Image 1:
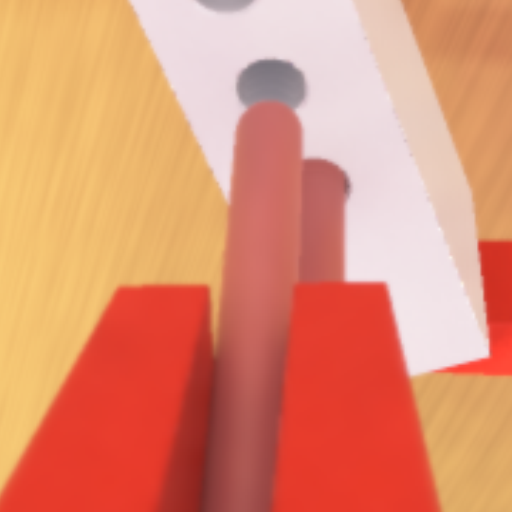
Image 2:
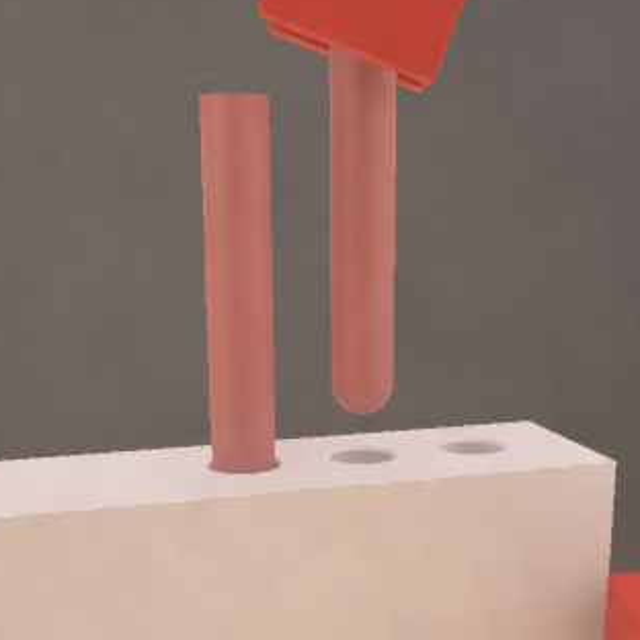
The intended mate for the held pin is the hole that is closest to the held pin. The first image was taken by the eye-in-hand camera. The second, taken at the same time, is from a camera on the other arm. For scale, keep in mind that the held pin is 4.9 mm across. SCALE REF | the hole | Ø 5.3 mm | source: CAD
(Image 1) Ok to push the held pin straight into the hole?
Yes. It's lined up and straight, so guide it straight in.
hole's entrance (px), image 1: (271,90)
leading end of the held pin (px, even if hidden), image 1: (270,115)
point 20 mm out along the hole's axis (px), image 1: (260,259)
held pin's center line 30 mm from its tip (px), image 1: (251,406)
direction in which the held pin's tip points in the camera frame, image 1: [0.00, -0.59, 0.81]
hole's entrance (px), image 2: (361,454)
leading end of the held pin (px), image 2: (361,412)
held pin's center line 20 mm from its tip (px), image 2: (362,150)
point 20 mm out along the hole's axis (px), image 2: (362,198)
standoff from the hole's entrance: 3.5 mm
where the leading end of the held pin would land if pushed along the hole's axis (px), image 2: (361,455)
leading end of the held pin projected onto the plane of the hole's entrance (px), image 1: (272,89)
